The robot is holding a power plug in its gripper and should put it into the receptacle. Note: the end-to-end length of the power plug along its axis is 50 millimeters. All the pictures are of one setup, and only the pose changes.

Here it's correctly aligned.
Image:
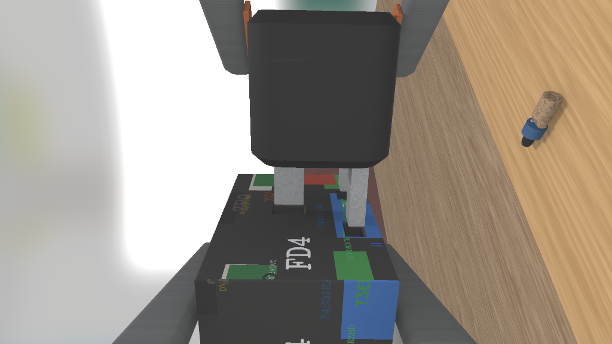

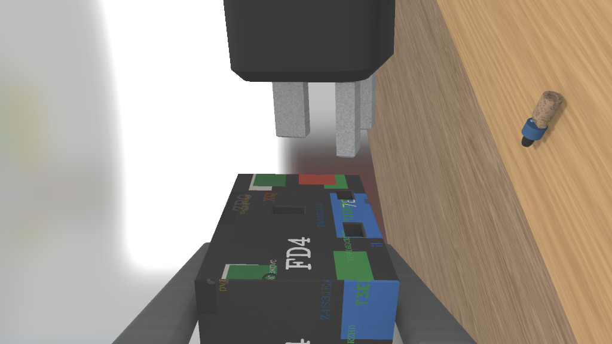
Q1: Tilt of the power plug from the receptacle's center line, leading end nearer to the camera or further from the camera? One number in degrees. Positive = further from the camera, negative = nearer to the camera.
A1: 1
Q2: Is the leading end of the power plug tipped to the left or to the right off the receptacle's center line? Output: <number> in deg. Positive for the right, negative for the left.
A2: 4
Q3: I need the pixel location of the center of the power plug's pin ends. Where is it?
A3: [321, 137]
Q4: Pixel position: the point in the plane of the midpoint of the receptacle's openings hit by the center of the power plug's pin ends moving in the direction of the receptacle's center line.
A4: [318, 215]

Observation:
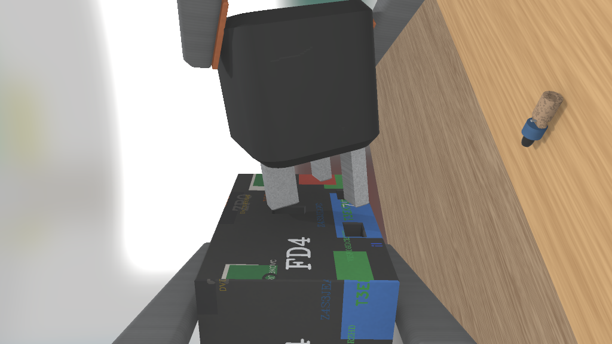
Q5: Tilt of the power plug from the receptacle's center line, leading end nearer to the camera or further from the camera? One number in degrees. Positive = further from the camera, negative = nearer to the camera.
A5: 0
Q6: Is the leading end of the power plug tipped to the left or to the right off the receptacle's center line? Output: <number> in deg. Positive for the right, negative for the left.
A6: 8
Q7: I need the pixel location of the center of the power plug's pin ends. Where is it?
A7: [308, 197]
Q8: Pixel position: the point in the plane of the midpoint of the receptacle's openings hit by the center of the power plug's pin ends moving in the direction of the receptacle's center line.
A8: [307, 206]

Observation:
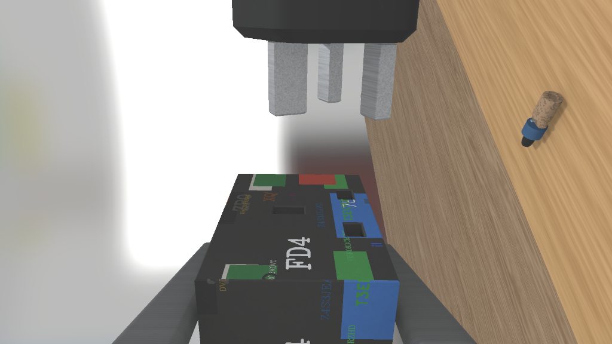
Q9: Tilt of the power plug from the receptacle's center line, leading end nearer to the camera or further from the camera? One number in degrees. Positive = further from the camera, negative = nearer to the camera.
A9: 0
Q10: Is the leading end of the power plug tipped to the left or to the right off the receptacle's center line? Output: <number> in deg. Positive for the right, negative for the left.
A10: 0
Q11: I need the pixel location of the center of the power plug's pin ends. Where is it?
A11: [316, 111]
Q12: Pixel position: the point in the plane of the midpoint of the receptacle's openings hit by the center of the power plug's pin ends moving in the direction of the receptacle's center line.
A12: [313, 219]

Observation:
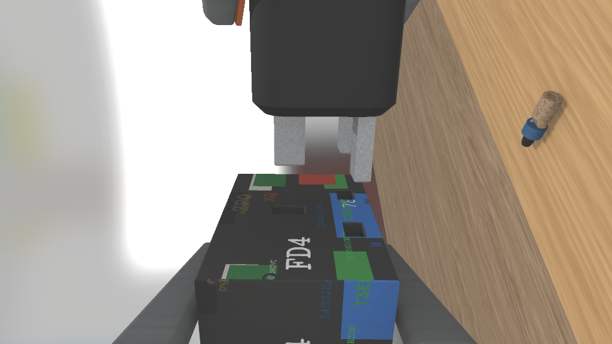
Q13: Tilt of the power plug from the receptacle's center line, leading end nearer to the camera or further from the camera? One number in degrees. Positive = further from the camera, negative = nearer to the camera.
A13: 0
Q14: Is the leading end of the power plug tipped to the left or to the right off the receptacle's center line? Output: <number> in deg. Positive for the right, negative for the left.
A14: 0
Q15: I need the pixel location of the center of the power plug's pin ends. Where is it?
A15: [317, 163]
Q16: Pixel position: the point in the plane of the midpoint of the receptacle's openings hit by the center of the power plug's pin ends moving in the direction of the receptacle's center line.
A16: [315, 209]

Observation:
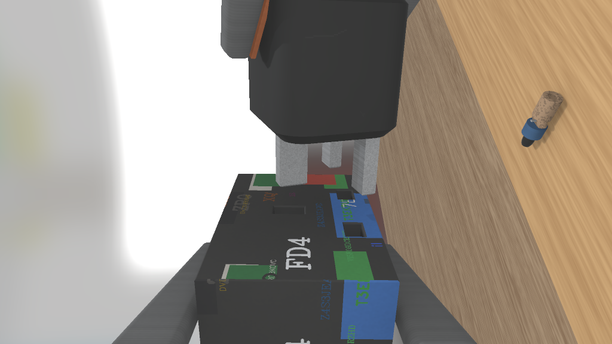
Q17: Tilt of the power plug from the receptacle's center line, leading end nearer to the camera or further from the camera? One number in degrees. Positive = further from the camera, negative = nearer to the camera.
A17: 0
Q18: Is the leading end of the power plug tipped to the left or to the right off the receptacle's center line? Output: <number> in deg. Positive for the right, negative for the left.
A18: 0
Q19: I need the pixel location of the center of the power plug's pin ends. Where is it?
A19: [316, 180]
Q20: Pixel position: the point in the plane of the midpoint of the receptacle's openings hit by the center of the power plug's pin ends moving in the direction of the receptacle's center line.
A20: [315, 201]
